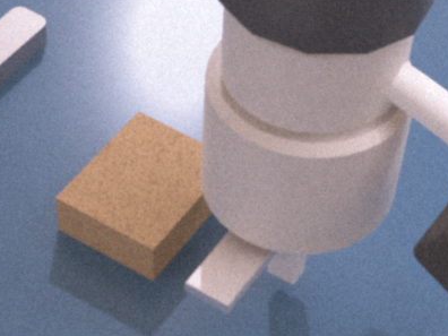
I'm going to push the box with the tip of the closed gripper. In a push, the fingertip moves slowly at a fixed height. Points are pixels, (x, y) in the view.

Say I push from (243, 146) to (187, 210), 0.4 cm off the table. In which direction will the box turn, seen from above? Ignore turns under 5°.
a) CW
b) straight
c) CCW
a
